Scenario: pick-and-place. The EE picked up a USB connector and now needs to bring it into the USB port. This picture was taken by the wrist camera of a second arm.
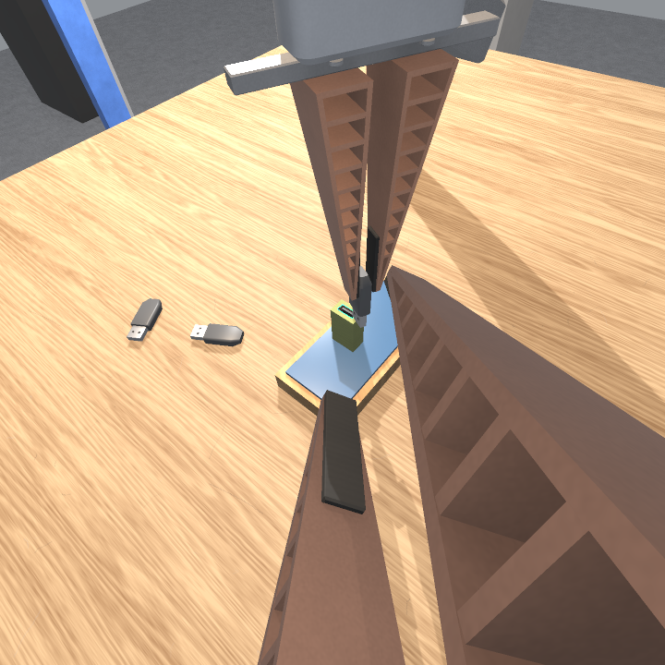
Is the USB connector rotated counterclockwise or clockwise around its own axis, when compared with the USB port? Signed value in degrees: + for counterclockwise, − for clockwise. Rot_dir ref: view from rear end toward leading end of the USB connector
-27

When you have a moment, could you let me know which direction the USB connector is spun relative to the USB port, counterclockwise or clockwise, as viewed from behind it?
Clockwise

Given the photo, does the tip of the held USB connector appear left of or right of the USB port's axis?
right

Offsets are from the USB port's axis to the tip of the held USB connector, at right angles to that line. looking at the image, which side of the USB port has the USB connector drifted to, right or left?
right

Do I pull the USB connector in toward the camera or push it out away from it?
Push it out away from the camera, 9 mm.

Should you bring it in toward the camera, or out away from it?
Out away from it

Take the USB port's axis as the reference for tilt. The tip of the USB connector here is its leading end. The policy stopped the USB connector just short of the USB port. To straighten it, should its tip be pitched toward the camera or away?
Its tip should be pitched away from the camera.

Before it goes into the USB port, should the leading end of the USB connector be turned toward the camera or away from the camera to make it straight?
away
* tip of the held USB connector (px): [359, 321]
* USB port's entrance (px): [347, 311]
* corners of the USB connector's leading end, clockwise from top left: [352, 316], [358, 314], [366, 326], [360, 328]
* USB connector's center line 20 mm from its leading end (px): [359, 298]
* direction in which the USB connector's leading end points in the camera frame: [0.03, 0.67, 0.74]
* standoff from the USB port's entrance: 2 mm
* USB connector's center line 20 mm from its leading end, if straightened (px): [359, 300]
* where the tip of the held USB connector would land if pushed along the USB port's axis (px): [359, 322]
